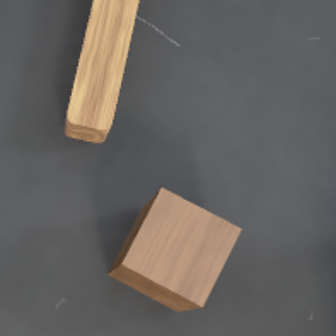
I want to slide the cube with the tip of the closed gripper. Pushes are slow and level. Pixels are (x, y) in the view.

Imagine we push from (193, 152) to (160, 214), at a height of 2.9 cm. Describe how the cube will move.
It slides, and turns counterclockwise by about 25° (seen from above).
